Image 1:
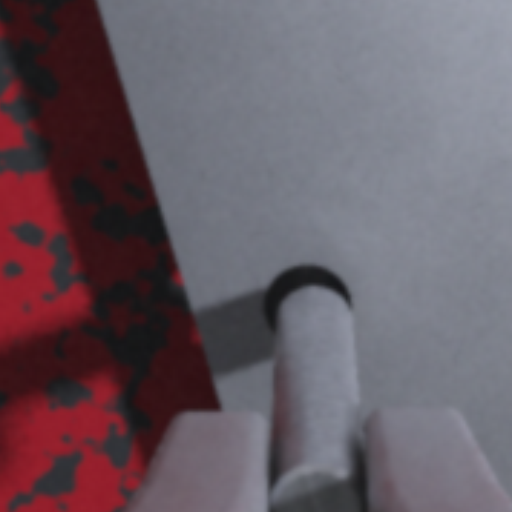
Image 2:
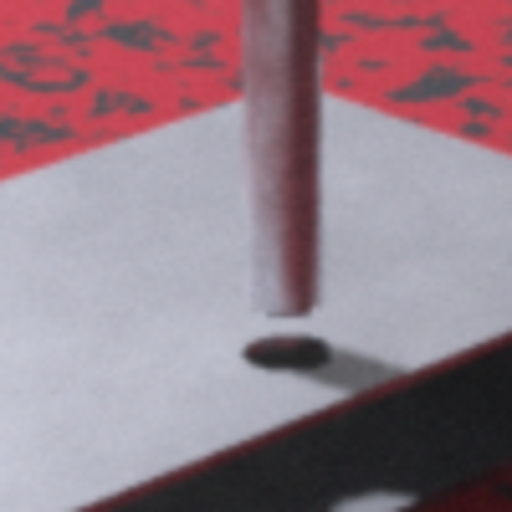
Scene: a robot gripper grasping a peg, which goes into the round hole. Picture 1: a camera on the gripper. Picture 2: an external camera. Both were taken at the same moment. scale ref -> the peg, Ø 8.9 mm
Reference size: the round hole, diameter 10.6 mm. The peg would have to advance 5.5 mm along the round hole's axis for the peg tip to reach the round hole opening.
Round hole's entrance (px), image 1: (307, 306)
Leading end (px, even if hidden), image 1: (313, 321)
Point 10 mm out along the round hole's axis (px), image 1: (307, 332)
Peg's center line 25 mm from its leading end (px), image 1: (315, 392)
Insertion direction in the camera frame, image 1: [0.00, -0.32, 0.95]
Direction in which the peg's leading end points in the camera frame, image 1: [0.00, -0.32, 0.95]
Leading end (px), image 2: (285, 305)
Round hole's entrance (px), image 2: (288, 352)
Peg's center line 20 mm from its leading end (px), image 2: (282, 137)
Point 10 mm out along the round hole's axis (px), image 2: (287, 269)
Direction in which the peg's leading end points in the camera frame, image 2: [0.02, 0.97, 0.23]
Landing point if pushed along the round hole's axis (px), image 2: (286, 350)
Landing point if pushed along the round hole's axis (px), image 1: (313, 307)

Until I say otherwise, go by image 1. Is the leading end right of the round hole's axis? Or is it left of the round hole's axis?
Right

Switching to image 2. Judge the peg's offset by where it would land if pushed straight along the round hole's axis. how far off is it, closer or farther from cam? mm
farther, 0.7 mm
